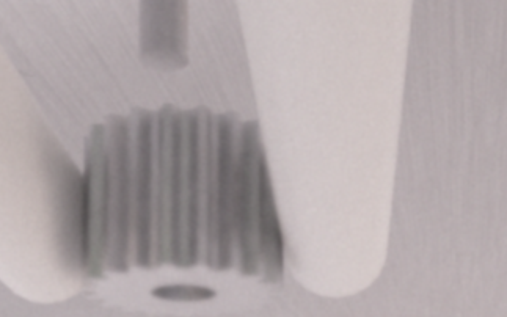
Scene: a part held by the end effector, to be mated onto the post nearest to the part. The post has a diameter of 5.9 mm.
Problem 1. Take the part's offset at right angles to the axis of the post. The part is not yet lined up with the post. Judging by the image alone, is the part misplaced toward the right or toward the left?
Toward the right

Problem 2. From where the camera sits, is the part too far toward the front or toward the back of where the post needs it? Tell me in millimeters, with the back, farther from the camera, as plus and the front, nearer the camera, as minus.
+3 mm

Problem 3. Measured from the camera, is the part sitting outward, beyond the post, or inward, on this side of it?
Outward
